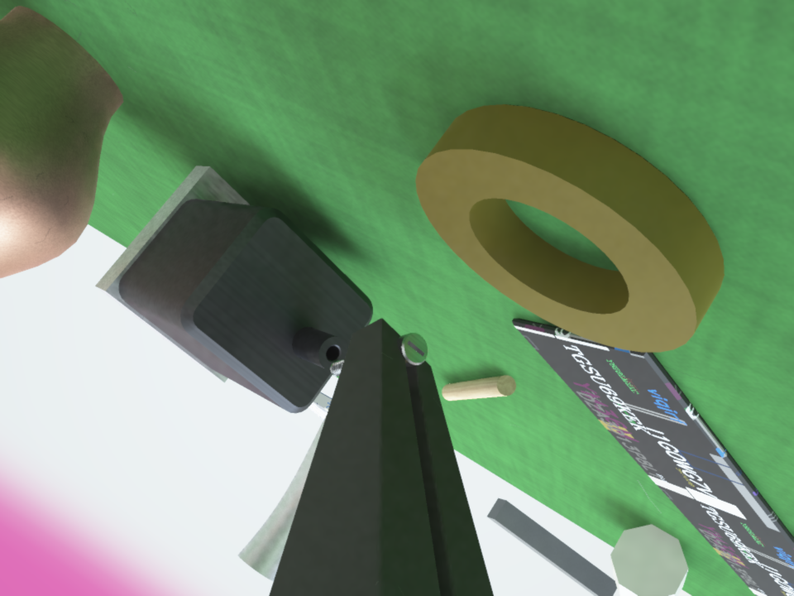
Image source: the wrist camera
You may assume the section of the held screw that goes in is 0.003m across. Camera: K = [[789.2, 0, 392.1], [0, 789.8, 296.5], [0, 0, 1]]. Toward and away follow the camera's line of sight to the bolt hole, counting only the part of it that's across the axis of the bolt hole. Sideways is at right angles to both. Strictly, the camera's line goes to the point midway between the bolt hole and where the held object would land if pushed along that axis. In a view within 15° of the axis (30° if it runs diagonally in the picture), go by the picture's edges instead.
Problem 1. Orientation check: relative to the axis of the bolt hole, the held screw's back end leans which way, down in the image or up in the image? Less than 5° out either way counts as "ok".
Up
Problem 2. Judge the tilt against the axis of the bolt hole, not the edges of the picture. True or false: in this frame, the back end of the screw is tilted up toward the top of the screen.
True
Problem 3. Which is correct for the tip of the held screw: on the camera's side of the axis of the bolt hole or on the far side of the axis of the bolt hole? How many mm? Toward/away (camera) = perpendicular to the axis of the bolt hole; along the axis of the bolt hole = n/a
Camera's side, 1.7 mm
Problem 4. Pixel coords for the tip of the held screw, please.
(336, 369)
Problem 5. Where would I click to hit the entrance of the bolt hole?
(333, 353)
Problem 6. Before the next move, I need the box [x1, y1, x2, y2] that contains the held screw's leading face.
[330, 361, 342, 376]
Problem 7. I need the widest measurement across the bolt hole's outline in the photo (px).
16 px
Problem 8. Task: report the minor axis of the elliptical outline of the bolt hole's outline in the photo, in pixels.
13 px
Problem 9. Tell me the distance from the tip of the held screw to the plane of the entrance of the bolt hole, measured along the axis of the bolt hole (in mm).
5.6 mm
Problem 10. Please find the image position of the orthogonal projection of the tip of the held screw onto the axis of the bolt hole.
(348, 359)
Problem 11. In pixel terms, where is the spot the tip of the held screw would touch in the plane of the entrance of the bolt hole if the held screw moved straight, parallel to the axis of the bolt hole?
(322, 363)
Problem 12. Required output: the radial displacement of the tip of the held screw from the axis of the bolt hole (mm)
3.2 mm
